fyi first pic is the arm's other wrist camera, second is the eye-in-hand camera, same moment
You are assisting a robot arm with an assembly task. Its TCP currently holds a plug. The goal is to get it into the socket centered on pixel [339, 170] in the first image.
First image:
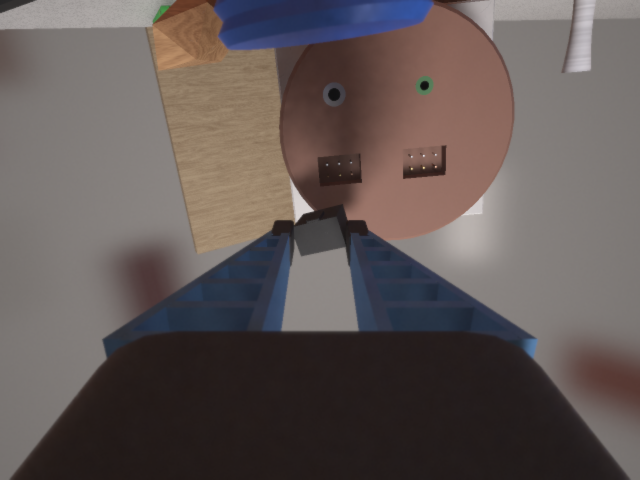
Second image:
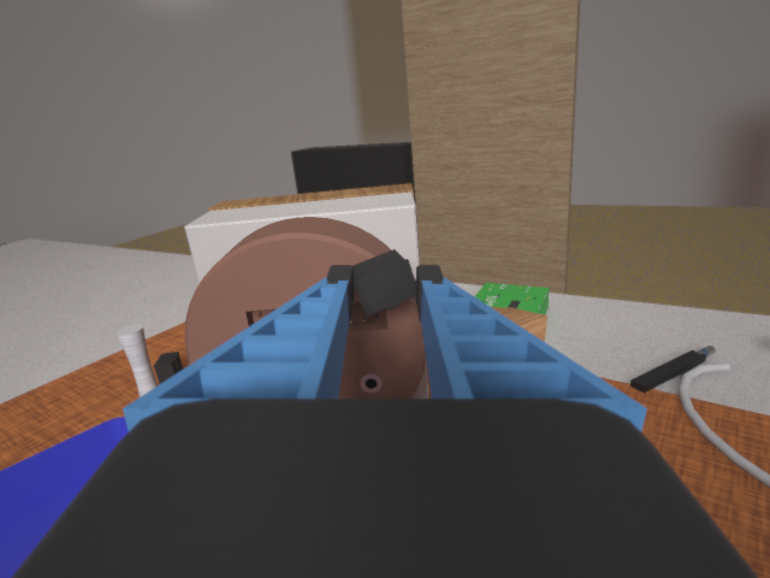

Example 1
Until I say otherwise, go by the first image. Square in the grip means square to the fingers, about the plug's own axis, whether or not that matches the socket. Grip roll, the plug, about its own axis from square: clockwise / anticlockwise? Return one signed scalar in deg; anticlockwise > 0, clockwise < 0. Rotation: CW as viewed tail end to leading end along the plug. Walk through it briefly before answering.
Across its leading end, its midline runs from (322, 208) to (331, 235)
Square in the fingers, that would run from (327, 208) to (327, 235)
So it's rolled about 18° anticlockwise
=> 18
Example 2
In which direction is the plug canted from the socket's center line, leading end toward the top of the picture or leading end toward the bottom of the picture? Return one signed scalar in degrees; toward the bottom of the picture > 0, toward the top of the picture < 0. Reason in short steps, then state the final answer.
Leading end at (327, 222)
10 mm back along its center line: (322, 229)
If it were straight, that would be at (327, 228)
The difference has a component of 0.8 px toward the bottom of the picture
At about 1.98 px/mm, that's 0.8 / 1.98 = 0.4 mm
Its tail end leans asin(0.4 / 10) = 2° that way, so its leading end points toward the top of the picture
=> -2
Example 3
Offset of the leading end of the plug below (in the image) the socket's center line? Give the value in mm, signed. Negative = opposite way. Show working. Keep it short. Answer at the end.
Leading end at (327, 222), socket at (339, 170)
Gap along the axis ≈ 10.1 mm
Pushed straight in, it lands at (326, 216)
Its miss has a component of 45.8 px toward the bottom of the picture
Scale that way ≈ 1.9 px/mm
Offset = 45.8 / 1.9 = 24.1 mm
=> 24.1
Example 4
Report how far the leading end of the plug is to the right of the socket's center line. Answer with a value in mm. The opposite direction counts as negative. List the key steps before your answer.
Leading end at (327, 222), socket at (339, 170)
Gap along the axis ≈ 10.1 mm
Pushed straight in, it lands at (326, 216)
Its miss has a component of 12.4 px to the left
Scale that way ≈ 1.95 px/mm
Offset = 12.4 / 1.95 = 6.4 mm
=> -6.4
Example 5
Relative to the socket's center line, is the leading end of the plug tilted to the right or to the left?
Right
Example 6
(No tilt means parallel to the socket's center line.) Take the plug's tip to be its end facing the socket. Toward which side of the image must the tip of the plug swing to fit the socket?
Left
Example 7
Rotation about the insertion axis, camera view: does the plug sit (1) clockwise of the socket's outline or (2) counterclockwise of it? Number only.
2
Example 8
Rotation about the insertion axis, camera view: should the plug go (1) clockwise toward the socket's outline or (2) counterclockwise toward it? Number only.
1
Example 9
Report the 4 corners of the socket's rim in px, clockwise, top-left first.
(317, 157), (360, 153), (361, 182), (320, 186)
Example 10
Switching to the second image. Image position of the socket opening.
(363, 316)
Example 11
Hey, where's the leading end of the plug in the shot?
(376, 273)
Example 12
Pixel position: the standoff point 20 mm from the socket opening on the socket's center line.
(361, 336)
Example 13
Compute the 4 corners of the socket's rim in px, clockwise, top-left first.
(337, 303), (384, 299), (387, 329), (341, 332)
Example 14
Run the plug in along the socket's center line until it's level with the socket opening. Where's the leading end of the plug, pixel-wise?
(376, 266)
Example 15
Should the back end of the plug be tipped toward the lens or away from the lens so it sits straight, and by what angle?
Away from the lens, 3°
